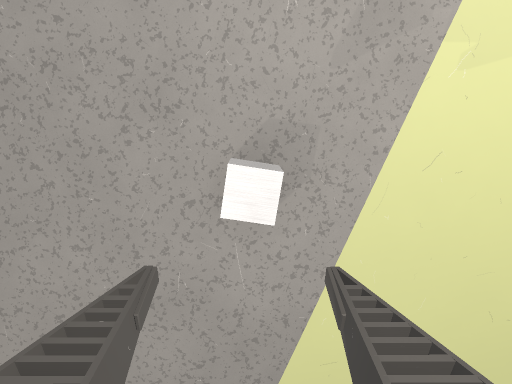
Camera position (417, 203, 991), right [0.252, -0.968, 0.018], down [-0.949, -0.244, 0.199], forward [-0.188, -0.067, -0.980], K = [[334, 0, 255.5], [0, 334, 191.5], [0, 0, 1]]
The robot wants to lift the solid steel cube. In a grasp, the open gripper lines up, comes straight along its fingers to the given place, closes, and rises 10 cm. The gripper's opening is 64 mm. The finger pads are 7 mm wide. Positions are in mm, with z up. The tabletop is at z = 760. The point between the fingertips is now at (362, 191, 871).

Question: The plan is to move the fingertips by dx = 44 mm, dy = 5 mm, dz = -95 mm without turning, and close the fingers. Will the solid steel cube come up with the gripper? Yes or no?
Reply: No

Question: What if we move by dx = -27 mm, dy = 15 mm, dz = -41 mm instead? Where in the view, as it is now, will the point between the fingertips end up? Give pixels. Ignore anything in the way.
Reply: (201, 279)

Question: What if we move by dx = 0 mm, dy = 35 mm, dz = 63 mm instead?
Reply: (58, 376)

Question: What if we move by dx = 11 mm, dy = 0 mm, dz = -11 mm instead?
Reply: (249, 237)

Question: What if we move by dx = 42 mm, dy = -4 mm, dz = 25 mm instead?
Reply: (289, 184)
